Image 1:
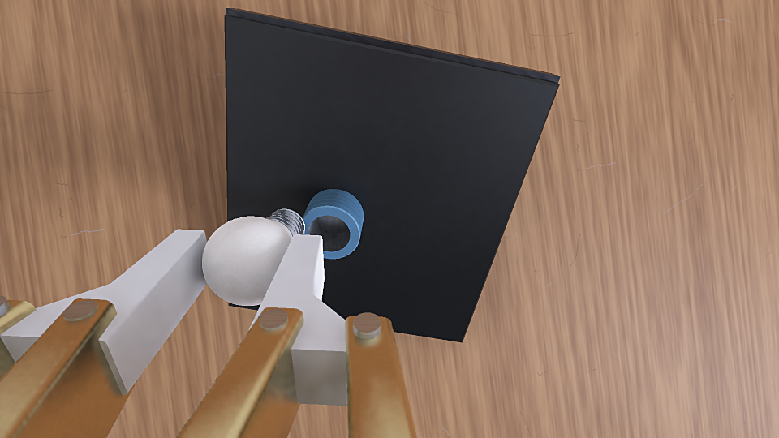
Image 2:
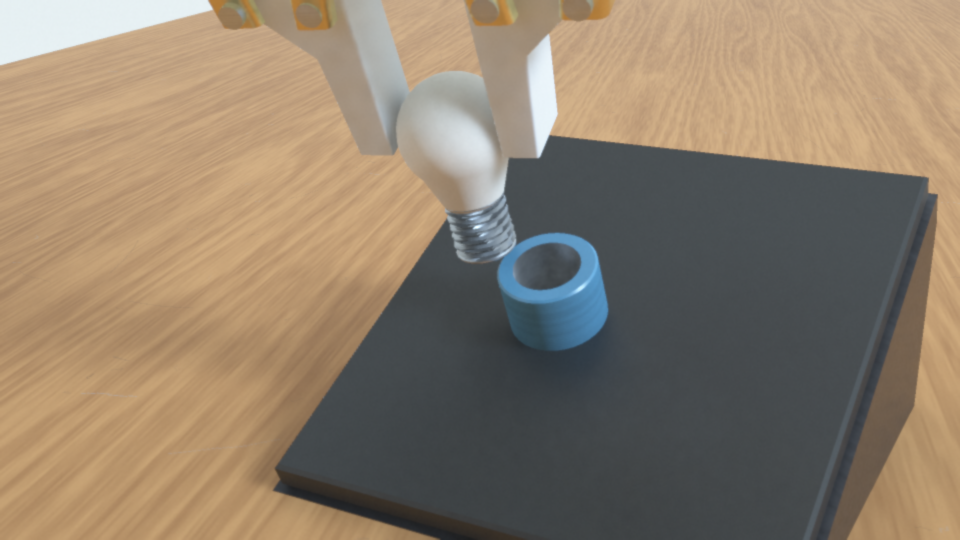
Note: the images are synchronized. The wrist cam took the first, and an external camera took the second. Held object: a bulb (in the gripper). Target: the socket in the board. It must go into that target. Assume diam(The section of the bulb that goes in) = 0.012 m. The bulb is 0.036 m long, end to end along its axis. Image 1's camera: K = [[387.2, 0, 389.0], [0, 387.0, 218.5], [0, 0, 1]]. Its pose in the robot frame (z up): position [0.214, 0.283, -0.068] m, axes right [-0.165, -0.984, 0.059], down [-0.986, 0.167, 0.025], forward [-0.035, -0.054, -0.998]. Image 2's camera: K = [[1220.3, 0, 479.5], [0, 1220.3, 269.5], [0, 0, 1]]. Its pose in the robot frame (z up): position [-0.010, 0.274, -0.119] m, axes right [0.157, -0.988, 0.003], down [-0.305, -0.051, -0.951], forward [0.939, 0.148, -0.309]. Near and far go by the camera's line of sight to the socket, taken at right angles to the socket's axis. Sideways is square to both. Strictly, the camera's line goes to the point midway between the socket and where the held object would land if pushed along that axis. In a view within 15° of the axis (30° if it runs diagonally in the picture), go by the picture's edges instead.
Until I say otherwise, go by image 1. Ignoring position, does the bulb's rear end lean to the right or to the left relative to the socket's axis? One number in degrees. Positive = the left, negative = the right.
7.8
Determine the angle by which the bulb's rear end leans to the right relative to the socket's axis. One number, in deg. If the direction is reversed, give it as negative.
-7.8
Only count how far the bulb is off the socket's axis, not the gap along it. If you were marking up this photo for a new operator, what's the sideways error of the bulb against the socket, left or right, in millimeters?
Left, 12.6 mm
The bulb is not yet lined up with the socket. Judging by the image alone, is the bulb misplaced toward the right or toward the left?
Toward the left
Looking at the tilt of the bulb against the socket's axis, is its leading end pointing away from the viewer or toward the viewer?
Away
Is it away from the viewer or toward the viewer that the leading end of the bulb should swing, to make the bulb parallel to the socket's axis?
Toward
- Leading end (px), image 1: (287, 226)
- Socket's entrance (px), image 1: (329, 234)
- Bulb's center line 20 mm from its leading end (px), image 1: (260, 251)
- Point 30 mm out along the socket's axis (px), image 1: (309, 296)
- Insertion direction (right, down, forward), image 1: [0.03, -0.47, 0.88]
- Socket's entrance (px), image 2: (546, 265)
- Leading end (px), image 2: (487, 248)
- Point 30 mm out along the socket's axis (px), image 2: (515, 139)
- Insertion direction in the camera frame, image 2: [0.21, 0.73, 0.65]
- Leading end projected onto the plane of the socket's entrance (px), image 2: (488, 252)
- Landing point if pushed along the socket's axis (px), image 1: (288, 224)
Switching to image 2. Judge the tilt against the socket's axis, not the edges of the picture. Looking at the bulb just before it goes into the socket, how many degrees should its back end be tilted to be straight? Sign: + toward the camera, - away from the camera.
+10.6°
